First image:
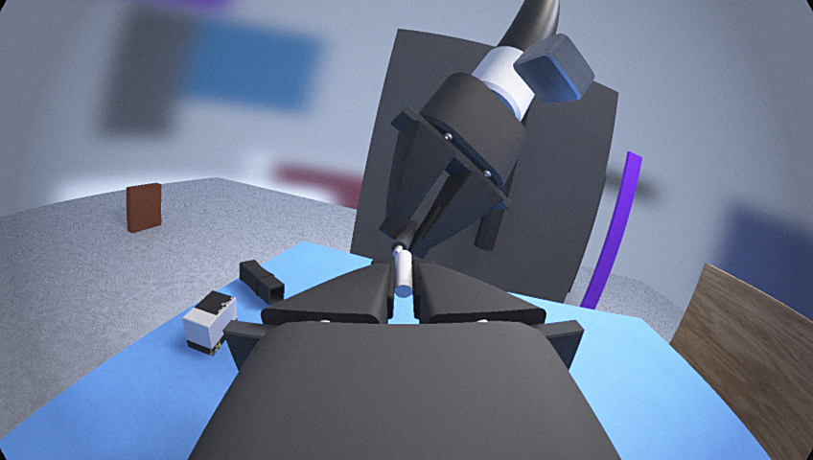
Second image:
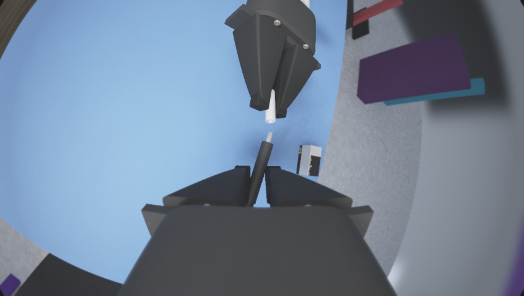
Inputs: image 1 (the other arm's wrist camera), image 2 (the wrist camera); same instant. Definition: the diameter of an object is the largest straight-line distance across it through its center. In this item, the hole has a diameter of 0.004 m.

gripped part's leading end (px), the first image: [396, 254]
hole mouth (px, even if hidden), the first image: [403, 256]
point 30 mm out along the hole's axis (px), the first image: [403, 224]
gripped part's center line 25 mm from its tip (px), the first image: [404, 239]
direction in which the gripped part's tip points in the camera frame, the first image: [-0.15, 0.25, -0.96]
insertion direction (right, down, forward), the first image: [0.01, 0.50, -0.87]
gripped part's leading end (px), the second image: [270, 132]
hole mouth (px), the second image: [270, 121]
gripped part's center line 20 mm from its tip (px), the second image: [262, 160]
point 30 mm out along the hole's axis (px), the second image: [271, 165]
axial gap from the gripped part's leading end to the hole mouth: 6 mm
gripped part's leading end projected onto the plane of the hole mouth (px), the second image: [270, 124]
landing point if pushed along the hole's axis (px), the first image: [396, 262]
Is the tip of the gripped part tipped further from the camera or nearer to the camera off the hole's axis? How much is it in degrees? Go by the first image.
14.6 degrees nearer
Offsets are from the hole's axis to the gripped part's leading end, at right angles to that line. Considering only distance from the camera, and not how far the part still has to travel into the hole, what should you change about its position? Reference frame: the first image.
Move it closer to the camera
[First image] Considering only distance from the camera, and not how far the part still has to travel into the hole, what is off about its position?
It is too far from the camera
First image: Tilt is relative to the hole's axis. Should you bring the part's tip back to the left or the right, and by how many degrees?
The right, 9.6°
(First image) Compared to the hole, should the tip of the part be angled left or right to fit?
Right.
